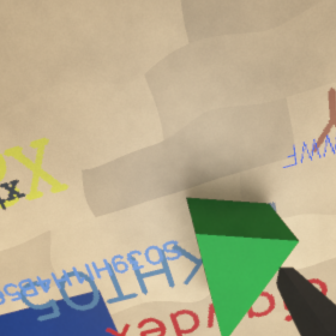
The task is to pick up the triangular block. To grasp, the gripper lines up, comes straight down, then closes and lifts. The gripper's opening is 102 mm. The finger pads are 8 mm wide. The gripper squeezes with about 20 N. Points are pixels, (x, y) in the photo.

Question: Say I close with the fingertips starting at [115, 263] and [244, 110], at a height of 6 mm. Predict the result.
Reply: A finger catches its edge, and pushes it aside.
